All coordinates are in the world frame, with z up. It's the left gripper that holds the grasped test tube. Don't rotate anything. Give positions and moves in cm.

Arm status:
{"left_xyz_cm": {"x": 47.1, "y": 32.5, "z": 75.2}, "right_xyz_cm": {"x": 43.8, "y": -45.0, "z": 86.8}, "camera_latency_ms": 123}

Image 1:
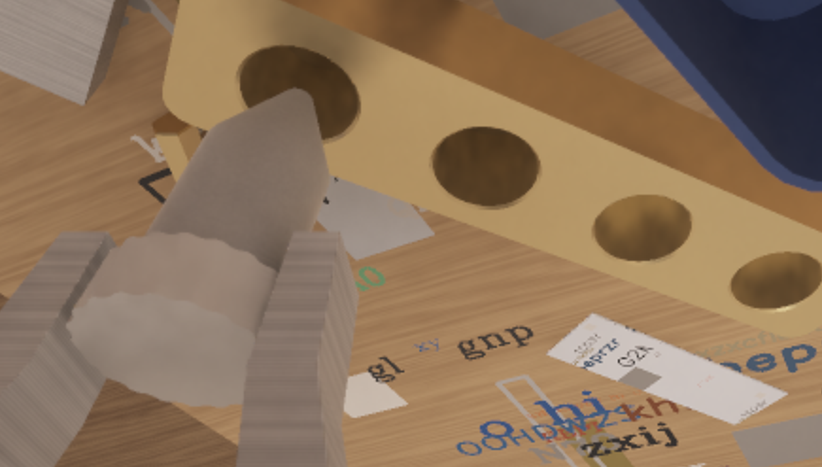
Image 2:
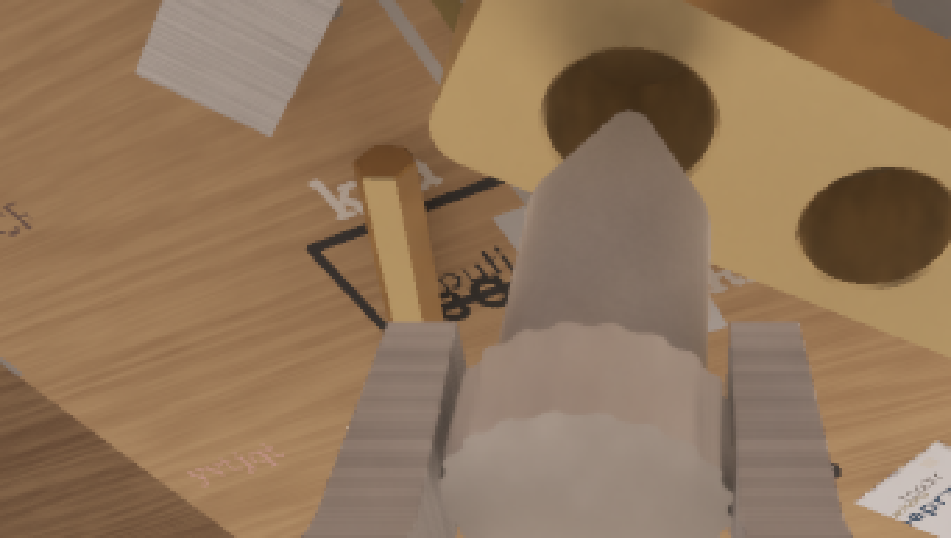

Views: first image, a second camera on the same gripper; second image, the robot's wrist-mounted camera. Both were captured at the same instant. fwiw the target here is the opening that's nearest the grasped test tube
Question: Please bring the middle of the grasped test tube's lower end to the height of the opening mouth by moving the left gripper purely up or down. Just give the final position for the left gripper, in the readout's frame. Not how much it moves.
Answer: {"x": 47.1, "y": 32.5, "z": 75.2}
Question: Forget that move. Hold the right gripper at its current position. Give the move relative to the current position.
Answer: {"x": 0.0, "y": 0.0, "z": 0.0}
